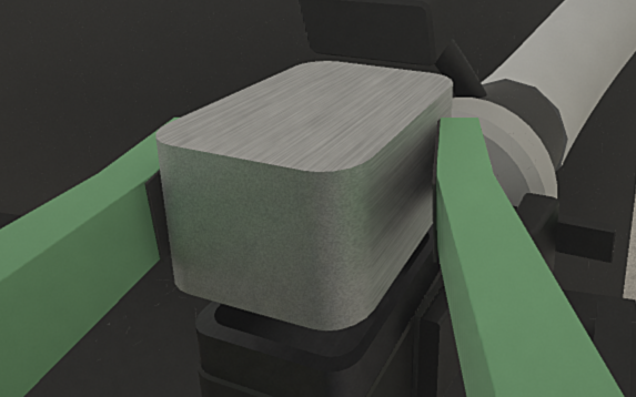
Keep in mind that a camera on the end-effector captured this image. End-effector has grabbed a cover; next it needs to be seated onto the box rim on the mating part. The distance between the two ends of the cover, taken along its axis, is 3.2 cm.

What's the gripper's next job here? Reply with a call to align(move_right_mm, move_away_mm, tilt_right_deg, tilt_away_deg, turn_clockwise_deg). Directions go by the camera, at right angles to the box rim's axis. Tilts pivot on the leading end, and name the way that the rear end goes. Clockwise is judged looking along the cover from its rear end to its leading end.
align(0.1, -0.3, -1, 0, 1)
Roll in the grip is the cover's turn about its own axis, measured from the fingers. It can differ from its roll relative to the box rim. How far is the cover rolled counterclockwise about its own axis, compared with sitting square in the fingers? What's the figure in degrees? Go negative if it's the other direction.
-17.9
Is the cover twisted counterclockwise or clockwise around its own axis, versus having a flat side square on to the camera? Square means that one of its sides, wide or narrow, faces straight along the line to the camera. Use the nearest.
clockwise
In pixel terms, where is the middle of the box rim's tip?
[333, 269]
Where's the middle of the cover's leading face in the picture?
[330, 228]
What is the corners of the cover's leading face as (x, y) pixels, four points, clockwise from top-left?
[155, 285], [317, 161], [457, 187], [353, 341]
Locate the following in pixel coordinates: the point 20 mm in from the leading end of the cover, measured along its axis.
[327, 151]
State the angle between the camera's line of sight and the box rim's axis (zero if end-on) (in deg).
54.3 degrees
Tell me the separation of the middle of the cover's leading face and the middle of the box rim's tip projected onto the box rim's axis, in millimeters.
11.2 mm
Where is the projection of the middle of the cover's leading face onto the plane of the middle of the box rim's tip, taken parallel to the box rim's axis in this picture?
[332, 269]
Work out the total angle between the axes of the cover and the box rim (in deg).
0.7 degrees
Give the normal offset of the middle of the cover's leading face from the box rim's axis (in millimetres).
0.4 mm
